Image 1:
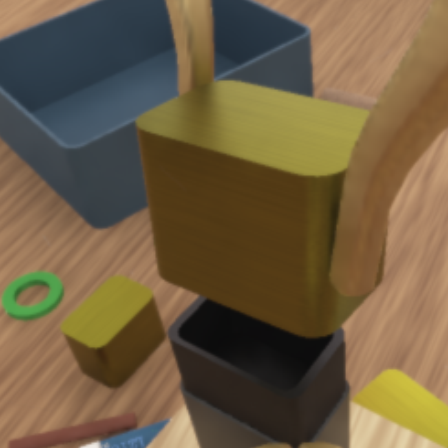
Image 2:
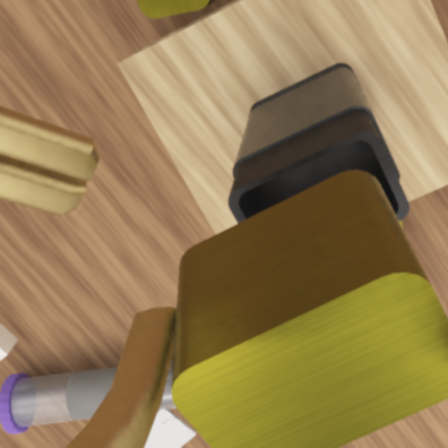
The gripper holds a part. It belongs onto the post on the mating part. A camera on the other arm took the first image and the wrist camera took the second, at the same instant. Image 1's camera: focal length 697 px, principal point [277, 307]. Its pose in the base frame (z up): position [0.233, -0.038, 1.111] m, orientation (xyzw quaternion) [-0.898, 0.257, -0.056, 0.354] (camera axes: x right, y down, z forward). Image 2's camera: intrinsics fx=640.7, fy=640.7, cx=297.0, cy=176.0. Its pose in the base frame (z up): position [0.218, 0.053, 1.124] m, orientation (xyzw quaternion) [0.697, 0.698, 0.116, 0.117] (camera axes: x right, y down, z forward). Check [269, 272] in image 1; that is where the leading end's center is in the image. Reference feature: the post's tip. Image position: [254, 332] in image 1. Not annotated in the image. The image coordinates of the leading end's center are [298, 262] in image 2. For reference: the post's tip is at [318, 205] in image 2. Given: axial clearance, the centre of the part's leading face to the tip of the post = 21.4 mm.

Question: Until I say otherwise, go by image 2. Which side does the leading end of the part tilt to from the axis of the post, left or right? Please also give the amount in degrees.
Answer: left, 7°
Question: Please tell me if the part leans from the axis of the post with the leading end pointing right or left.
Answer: left
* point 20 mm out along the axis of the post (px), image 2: [321, 242]
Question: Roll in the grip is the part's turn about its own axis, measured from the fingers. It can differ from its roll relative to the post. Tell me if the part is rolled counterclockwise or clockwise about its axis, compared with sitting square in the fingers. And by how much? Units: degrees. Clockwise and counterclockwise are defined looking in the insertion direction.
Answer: counterclockwise, 24°
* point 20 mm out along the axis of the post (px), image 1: [244, 271]
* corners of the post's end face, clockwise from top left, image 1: [220, 272], [350, 330], [295, 403], [161, 334]
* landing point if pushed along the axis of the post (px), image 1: [277, 339]
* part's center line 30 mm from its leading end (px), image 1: [265, 133]
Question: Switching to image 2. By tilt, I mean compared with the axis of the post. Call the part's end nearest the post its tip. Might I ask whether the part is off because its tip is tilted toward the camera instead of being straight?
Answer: Yes
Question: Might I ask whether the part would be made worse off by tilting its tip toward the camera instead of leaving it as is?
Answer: Yes
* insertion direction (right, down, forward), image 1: [0.08, 0.66, 0.74]
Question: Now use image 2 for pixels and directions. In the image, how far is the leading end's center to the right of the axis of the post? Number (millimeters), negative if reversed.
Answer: -4.8
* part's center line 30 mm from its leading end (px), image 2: [323, 373]
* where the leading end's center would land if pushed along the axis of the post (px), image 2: [298, 219]
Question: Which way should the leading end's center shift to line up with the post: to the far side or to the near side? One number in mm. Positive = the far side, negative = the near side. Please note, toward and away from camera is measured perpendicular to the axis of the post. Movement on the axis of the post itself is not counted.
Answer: -3.3
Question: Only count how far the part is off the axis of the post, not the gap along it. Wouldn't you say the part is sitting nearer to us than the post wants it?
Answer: No
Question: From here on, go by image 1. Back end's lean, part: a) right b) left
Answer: a
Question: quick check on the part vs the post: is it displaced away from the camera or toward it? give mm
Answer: toward the camera, 2.9 mm
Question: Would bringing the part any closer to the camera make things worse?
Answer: Yes
